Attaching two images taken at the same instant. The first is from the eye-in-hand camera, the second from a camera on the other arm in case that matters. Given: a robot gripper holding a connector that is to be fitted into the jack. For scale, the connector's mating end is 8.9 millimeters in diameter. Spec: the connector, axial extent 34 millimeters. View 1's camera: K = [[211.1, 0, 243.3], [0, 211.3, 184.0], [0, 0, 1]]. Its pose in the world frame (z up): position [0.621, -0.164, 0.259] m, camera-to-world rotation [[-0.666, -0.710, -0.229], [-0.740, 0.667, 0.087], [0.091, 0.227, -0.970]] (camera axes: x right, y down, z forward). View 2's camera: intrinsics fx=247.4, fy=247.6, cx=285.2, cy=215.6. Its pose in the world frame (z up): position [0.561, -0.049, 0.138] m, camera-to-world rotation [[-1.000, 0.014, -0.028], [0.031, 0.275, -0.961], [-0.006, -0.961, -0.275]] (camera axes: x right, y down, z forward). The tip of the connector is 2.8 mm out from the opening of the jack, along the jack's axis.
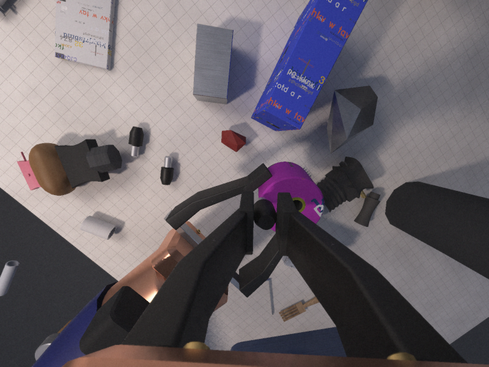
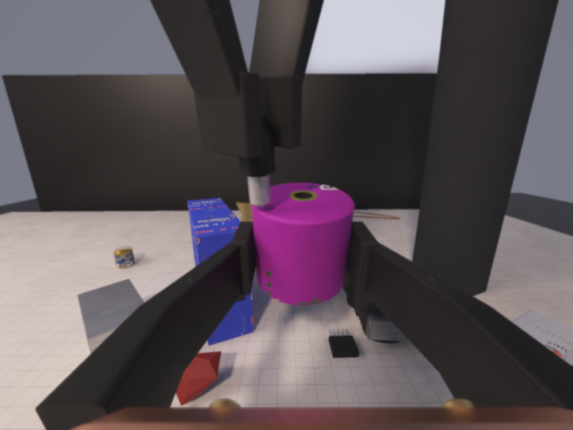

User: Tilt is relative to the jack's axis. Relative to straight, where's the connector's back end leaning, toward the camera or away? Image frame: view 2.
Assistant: It's leaning away from the camera.

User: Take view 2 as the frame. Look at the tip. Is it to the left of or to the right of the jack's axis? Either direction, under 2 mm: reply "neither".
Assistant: left

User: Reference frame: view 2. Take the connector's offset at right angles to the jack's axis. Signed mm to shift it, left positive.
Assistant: -19.4 mm

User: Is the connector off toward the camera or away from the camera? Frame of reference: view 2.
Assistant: toward the camera

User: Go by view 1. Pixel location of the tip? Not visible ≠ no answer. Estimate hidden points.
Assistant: (261, 202)

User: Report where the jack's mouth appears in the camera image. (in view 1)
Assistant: (296, 205)

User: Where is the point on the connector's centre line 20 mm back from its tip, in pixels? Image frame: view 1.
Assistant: (264, 212)

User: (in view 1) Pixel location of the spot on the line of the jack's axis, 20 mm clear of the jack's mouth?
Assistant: (301, 219)

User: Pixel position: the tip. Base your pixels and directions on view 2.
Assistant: (260, 204)

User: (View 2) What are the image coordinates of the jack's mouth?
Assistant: (303, 195)

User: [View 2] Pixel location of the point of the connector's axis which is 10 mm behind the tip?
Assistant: (258, 181)

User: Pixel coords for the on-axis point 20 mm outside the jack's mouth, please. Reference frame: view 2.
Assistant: (304, 154)

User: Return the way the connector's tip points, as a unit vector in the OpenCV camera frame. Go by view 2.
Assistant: [0.04, 0.93, 0.36]

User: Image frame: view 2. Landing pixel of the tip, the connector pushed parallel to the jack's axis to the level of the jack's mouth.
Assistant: (261, 210)

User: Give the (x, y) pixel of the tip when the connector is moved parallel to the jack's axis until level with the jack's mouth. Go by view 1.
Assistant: (261, 200)

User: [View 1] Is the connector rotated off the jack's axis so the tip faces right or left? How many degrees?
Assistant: 4° left
